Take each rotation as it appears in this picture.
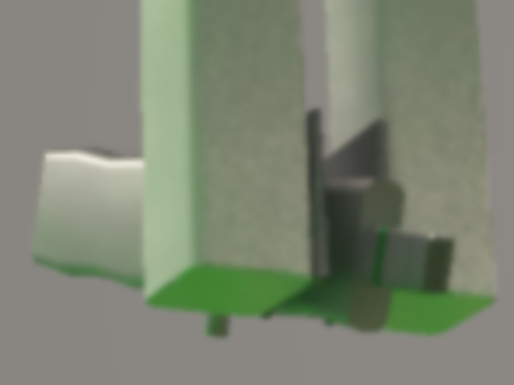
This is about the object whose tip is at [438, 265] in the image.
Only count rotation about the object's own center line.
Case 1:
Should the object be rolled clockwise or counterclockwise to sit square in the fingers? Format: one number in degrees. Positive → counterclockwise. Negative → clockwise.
-1
